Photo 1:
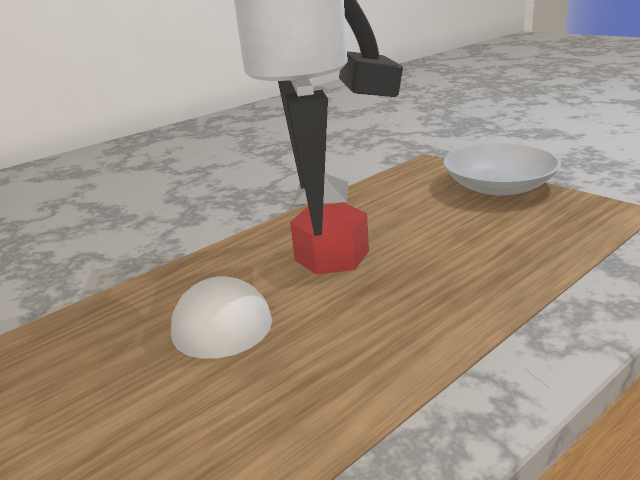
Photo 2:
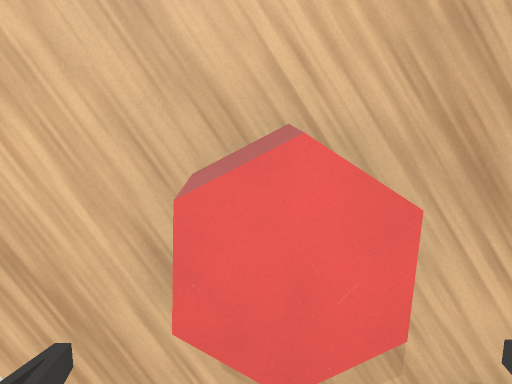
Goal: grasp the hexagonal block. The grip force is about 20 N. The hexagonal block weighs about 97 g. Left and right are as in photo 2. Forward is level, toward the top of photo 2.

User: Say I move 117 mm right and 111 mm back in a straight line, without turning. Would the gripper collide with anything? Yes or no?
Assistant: No
